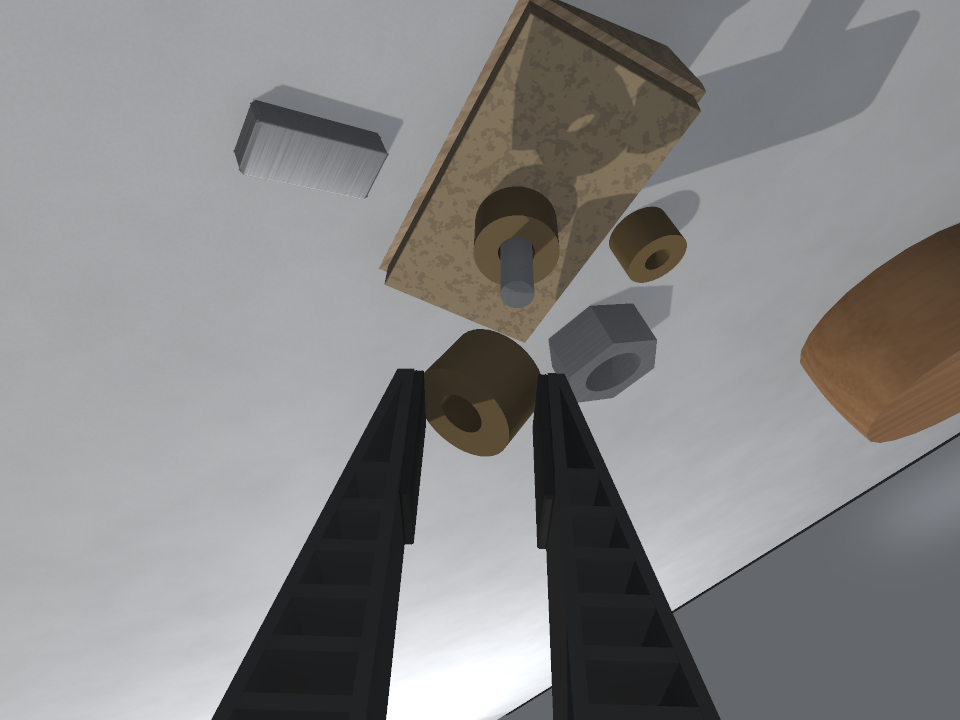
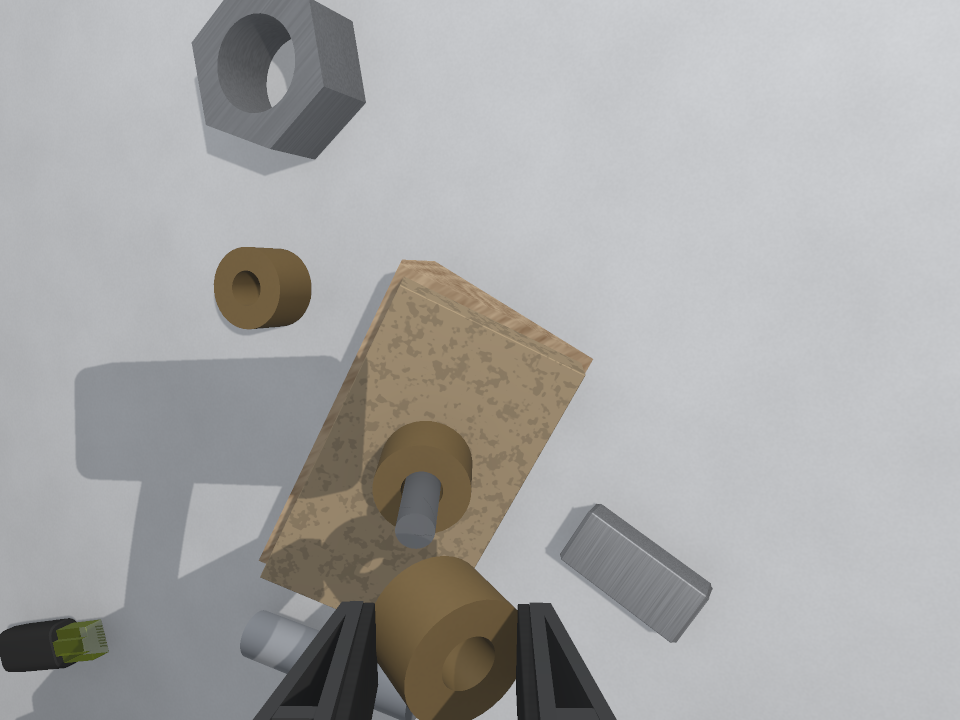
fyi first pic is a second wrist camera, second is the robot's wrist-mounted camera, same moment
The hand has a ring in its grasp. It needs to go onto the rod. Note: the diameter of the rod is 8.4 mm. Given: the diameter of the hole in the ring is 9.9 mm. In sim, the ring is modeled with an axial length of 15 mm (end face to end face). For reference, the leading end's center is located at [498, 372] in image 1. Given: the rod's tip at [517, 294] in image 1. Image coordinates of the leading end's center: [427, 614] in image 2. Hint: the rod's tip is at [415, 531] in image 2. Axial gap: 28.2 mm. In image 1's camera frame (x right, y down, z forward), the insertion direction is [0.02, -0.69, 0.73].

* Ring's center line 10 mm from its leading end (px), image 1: [474, 399]
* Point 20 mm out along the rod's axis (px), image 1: [518, 348]
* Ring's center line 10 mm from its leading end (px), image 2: [454, 646]
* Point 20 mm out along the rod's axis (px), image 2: [405, 586]
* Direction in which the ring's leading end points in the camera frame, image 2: [-0.51, -0.28, 0.81]
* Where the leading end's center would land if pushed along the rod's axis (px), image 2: [436, 532]
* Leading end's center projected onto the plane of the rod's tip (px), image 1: [499, 293]
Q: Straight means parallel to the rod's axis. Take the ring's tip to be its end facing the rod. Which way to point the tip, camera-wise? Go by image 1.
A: Toward the camera.
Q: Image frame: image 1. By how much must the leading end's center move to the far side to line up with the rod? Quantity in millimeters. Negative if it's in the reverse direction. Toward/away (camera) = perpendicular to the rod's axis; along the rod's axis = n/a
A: 0.4
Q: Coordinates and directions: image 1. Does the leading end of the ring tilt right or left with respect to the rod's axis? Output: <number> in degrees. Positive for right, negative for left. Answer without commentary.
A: 31
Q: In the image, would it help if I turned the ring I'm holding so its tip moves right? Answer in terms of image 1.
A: No
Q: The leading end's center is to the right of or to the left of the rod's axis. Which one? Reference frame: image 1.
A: Left
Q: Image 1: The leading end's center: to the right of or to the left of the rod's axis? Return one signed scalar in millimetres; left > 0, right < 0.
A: 4.5
